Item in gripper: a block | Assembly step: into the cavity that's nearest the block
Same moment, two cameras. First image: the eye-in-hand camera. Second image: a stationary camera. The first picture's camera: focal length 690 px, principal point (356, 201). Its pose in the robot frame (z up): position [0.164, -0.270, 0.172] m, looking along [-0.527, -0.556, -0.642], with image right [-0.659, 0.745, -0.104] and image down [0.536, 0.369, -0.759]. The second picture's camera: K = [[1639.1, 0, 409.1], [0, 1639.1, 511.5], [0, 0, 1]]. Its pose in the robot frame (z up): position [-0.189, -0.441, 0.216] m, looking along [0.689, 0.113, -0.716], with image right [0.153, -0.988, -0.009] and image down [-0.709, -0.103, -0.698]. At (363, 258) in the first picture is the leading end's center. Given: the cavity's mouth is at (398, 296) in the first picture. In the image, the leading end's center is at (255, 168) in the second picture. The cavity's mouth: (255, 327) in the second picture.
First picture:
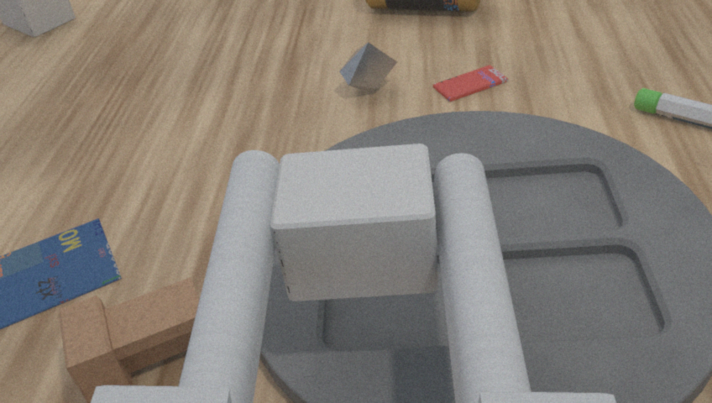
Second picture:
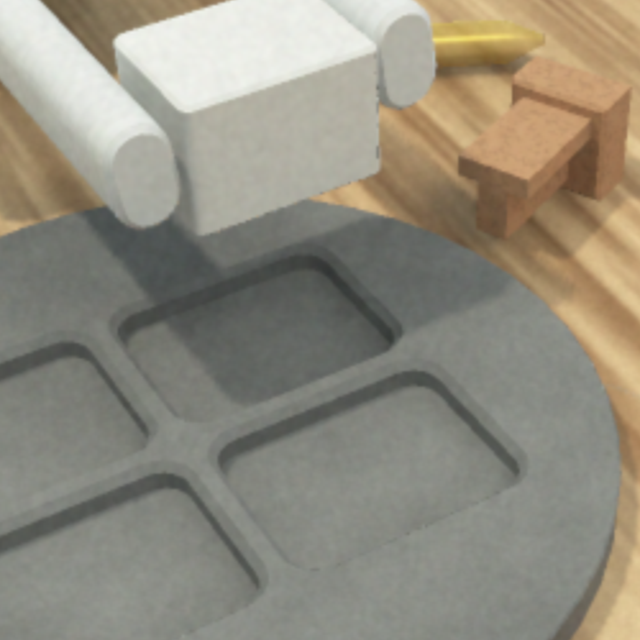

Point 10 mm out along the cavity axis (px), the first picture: (396, 274)
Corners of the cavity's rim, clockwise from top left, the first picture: (326, 258), (467, 250), (481, 340), (320, 348)
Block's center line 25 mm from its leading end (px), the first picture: (353, 189)
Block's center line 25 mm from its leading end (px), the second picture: (245, 52)
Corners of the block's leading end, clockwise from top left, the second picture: (134, 164), (305, 106), (378, 173), (201, 237)
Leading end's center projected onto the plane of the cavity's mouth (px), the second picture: (266, 285)
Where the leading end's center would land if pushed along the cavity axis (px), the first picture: (372, 324)
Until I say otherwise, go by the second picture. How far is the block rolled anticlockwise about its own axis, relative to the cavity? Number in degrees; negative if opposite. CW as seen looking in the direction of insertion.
0
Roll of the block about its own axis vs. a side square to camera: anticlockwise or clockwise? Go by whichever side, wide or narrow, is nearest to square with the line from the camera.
Anticlockwise
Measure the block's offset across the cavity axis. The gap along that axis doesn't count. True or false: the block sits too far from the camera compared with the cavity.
True
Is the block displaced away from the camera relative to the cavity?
Yes
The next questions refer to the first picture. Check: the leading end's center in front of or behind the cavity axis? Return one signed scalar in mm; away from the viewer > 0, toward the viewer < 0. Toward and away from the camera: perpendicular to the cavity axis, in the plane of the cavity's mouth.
-10.0
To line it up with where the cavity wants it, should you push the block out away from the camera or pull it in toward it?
Push out
